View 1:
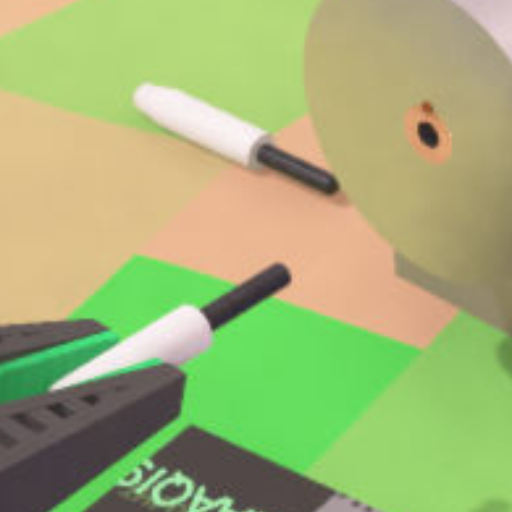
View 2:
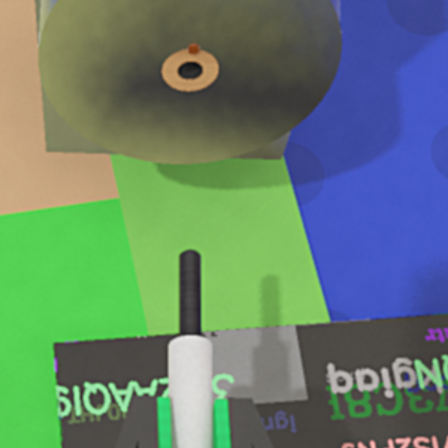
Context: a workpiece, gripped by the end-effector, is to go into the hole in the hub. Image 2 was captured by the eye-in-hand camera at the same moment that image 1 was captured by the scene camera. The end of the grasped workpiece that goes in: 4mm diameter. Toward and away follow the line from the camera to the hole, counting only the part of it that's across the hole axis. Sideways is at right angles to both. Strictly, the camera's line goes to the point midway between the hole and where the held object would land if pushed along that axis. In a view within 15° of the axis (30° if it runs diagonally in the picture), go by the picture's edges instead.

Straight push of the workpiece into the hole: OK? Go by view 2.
Not yet. Move the workpiece 8 mm towards the camera. Then guide it straight in.
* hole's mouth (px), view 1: (428, 134)
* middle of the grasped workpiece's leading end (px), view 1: (284, 272)
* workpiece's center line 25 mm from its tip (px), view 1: (158, 349)
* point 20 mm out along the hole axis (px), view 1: (337, 190)
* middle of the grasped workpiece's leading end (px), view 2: (189, 253)
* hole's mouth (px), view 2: (190, 70)
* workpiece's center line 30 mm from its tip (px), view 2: (190, 411)
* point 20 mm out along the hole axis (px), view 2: (190, 165)
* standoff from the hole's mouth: 32 mm
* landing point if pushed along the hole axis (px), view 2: (189, 102)
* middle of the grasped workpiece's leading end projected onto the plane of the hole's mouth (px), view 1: (432, 180)
